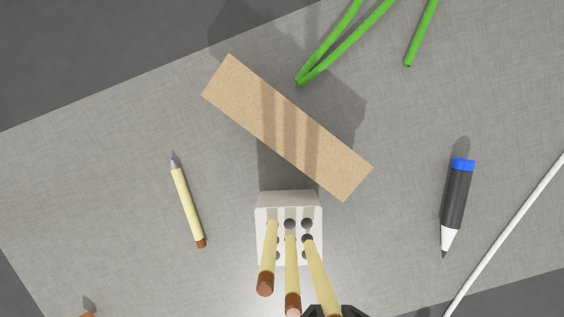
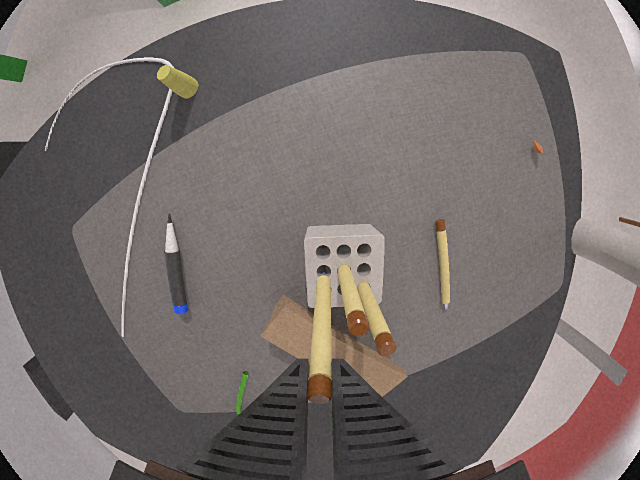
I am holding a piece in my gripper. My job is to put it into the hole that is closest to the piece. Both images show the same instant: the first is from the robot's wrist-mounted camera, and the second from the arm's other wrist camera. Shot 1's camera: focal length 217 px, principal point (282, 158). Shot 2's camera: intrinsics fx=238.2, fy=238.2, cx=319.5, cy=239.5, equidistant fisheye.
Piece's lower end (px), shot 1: (307, 238)
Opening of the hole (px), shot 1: (307, 239)
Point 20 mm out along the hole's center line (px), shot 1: (309, 253)
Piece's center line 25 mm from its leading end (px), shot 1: (311, 252)
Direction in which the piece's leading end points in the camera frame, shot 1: [-0.02, -0.04, 1.00]
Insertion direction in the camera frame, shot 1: [0.01, -0.18, 0.98]
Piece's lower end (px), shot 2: (323, 272)
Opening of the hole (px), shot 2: (323, 271)
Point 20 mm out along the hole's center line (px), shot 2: (324, 283)
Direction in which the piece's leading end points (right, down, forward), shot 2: [0.03, -0.37, 0.93]
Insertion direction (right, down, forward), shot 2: [0.00, -0.24, 0.97]
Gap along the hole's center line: 0.2 mm
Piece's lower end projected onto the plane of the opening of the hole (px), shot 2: (323, 272)
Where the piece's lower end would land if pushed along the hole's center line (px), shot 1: (307, 238)
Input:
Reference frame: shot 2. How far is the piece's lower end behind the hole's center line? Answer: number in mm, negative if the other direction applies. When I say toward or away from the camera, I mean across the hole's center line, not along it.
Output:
0.4
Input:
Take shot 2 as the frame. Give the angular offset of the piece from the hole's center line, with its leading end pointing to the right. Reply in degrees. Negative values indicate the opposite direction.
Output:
2.1
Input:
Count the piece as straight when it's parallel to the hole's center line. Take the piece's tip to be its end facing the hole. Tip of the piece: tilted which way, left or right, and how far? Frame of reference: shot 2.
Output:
2.1° to the right
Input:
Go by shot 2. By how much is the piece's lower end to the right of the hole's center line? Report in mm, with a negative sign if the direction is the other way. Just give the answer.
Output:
0.0
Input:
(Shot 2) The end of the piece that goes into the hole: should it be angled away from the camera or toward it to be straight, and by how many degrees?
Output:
Away from the camera, 7.9°
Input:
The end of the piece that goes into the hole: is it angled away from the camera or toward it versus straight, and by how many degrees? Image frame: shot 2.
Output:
Toward the camera, 7.9°
